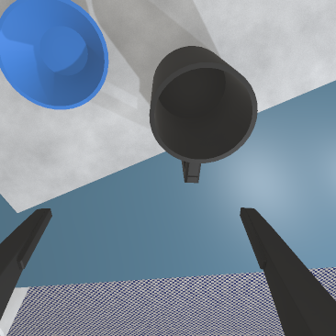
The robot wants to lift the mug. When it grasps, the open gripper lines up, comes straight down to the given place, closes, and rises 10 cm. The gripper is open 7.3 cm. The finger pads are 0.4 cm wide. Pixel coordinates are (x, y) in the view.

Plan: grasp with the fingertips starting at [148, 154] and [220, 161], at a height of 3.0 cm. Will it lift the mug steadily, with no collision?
Yes
